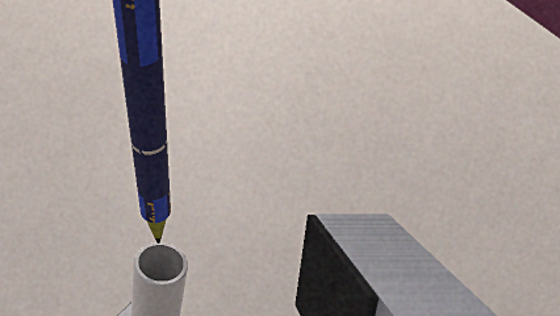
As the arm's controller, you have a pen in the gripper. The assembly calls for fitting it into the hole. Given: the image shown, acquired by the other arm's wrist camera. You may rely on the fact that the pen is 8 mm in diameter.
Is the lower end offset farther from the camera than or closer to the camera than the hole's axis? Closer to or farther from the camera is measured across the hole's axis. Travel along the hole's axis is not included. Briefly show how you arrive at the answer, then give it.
Lower end at [158, 242], hole at [160, 262]
Gap along the axis ≈ 1.9 mm
Pushed straight in, it lands at [158, 246]
Its miss has a component of 15.4 px farther from the camera
Scale that way ≈ 2.81 px/mm
Offset = 15.4 / 2.81 = 5.5 mm
Final answer: farther
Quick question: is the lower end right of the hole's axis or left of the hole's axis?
left
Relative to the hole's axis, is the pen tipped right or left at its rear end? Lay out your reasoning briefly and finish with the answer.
Lower end at [158, 242]
50 mm back along its center line: [147, 118]
If it were straight, that would be at [172, 97]
The difference has a component of 23.0 px left
At about 4.67 px/mm, that's 23.0 / 4.67 = 4.9 mm
Its rear end leans asin(4.9 / 50) = 6° that way, so its lower end points right
Final answer: left
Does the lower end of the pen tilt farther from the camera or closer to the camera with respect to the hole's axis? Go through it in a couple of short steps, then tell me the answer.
If it were straight, the pen would be seen about 39° from end-on
It's seen about 32° from end-on
Its rear end leans 39 - 32 = 7° closer to the camera, so its lower end points farther from the camera
Final answer: farther
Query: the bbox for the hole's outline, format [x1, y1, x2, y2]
[138, 244, 183, 281]
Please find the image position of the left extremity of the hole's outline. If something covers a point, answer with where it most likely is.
[138, 260]
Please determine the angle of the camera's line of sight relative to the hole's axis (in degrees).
37 degrees
